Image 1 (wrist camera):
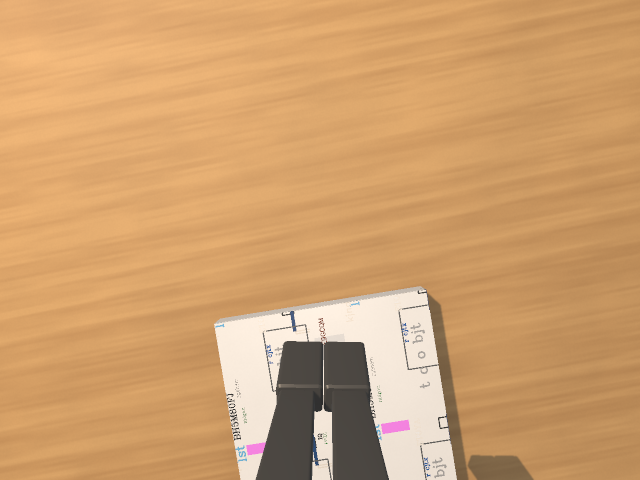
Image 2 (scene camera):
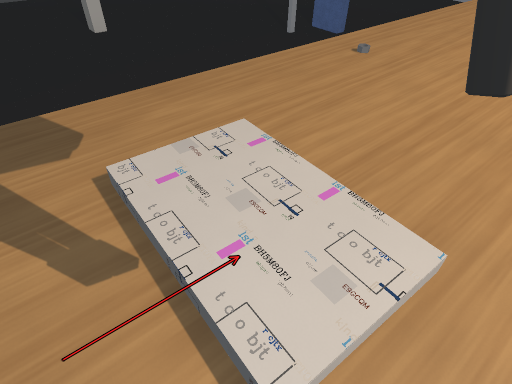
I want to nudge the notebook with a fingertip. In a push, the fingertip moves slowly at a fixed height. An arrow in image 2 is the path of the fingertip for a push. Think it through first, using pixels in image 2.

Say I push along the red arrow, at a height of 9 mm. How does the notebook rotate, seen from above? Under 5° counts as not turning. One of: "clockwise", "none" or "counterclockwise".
Center of mass: [253, 214]
Path: [63, 359] to [238, 256]
Looking along the push, its line passes 19 mm right of the center of mass.
Pushing on the right turns it counterclockwise.
Answer: counterclockwise
